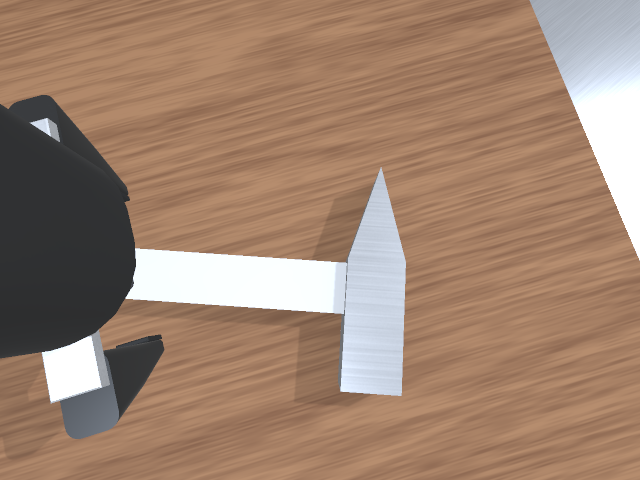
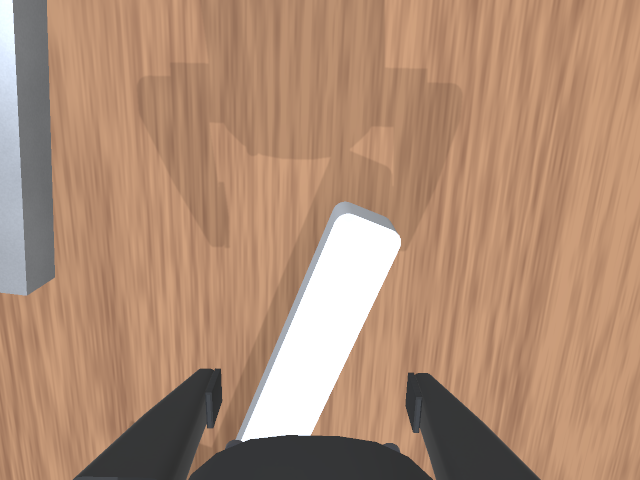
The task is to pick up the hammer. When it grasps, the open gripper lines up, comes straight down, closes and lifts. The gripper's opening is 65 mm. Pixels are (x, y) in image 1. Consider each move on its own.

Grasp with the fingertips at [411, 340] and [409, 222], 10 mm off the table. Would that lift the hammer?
No

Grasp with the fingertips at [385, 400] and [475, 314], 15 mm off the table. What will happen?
It slips out as the fingers close.
